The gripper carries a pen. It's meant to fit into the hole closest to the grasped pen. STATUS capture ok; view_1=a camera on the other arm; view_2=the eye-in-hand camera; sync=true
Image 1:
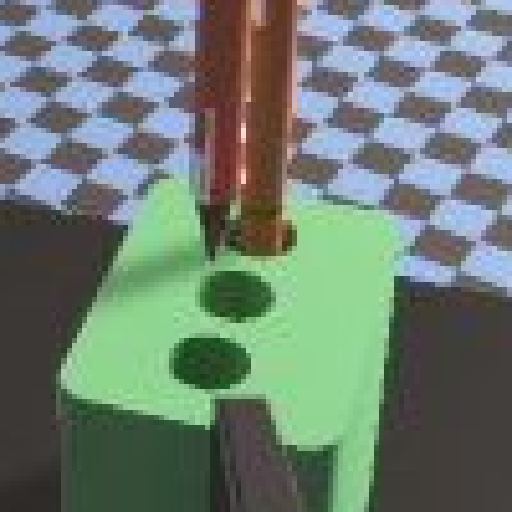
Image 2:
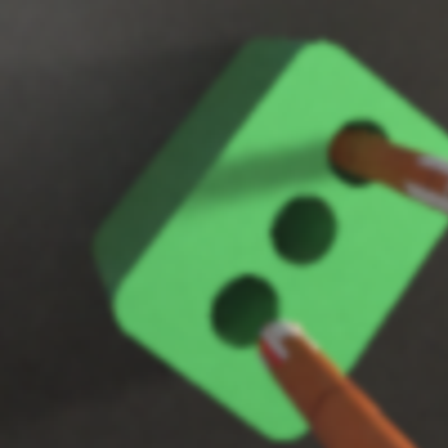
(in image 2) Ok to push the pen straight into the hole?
Yes. It's lined up and straight, so slide it straight in.
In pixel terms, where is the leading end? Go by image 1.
(211, 261)
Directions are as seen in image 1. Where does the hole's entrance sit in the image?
(209, 362)
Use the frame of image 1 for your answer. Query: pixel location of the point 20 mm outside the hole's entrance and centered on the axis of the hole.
(215, 253)
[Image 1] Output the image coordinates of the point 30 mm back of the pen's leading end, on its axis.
(220, 82)
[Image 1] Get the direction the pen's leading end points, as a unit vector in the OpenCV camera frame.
[0.01, 0.84, 0.54]
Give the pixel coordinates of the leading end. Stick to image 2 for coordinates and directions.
(265, 327)
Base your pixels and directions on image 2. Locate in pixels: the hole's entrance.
(245, 311)
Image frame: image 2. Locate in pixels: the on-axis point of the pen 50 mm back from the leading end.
(343, 420)
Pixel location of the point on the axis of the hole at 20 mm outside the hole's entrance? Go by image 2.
(267, 338)
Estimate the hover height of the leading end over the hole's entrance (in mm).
18 mm
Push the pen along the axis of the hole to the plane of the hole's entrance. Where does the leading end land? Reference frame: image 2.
(245, 304)
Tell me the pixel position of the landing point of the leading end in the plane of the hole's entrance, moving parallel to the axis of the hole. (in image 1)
(206, 357)
